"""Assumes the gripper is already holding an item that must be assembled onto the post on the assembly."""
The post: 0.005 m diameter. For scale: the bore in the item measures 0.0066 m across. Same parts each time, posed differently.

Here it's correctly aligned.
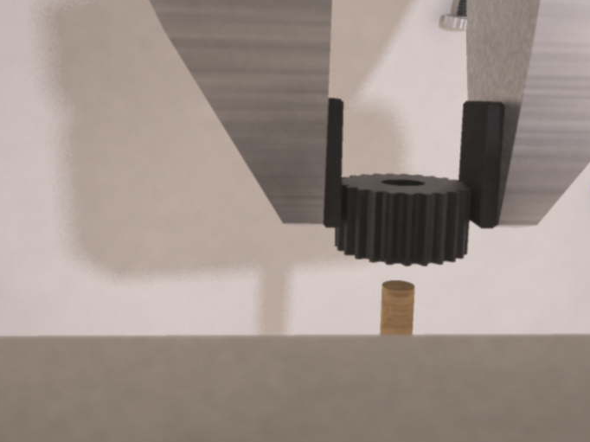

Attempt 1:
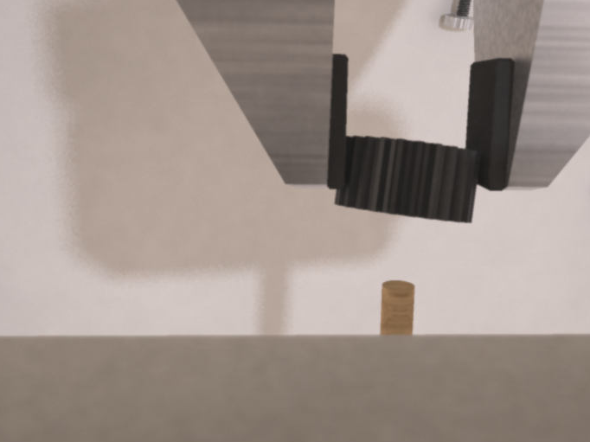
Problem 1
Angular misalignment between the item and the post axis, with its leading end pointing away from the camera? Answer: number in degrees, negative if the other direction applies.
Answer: -10
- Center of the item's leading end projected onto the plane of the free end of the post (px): (398, 291)
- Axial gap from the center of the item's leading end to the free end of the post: 12 mm

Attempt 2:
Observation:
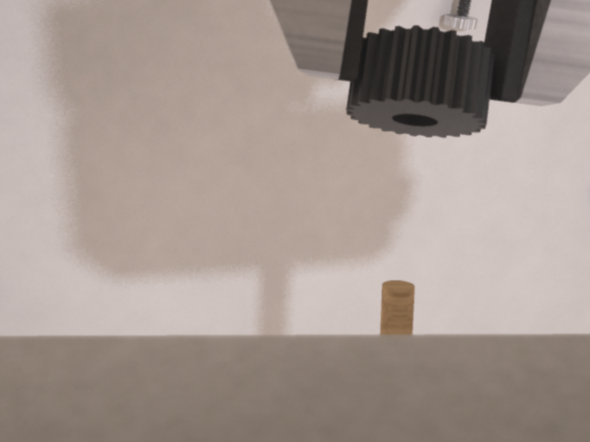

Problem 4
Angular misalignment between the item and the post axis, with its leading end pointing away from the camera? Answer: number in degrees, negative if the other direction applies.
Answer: -17
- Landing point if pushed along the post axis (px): (406, 289)
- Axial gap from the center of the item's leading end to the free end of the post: 25 mm

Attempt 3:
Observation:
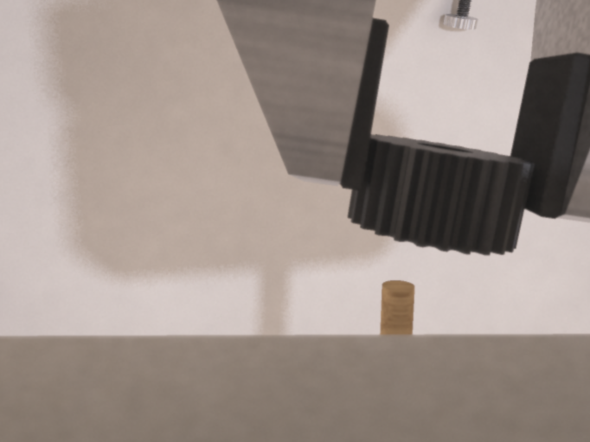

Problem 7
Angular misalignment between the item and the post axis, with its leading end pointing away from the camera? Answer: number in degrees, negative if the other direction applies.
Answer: -1
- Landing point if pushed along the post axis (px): (424, 333)
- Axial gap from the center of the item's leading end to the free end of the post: 13 mm

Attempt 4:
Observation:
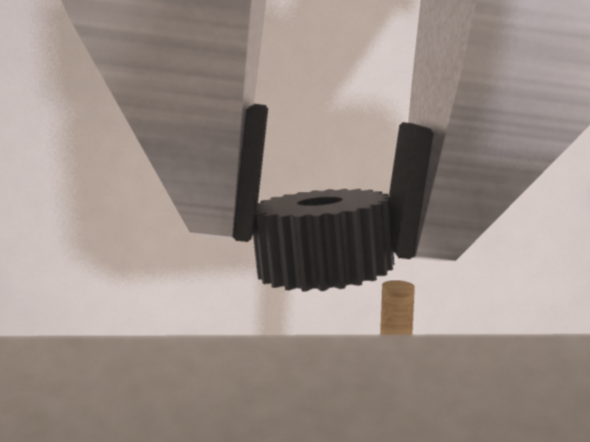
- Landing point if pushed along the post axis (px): (325, 293)
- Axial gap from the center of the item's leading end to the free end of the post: 4 mm

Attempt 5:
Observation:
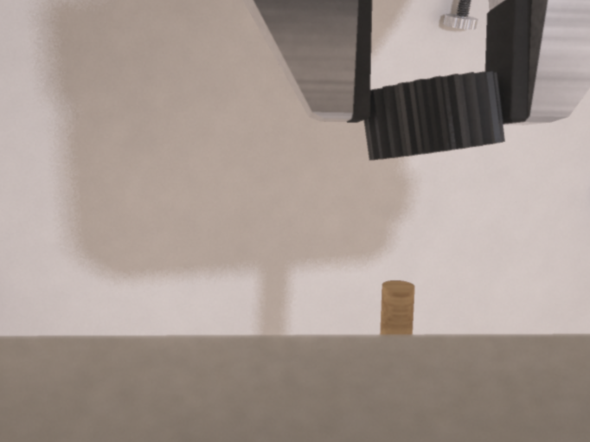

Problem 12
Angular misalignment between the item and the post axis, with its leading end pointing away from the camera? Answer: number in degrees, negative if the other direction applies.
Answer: -4
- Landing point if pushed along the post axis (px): (428, 284)
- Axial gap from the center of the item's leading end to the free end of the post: 21 mm

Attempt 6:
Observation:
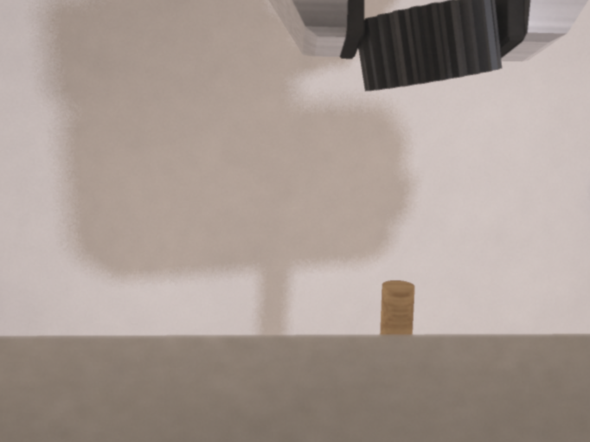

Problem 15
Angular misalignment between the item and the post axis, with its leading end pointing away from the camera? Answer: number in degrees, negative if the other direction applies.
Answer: 3
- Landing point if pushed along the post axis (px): (421, 282)
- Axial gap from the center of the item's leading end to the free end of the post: 31 mm

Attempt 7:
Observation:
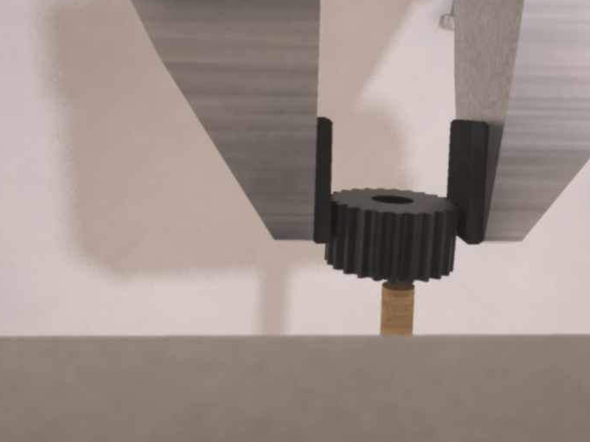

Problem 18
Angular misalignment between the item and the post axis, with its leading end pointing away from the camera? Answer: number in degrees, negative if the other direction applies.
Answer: 0
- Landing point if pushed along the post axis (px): (387, 281)
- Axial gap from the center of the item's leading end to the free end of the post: 3 mm
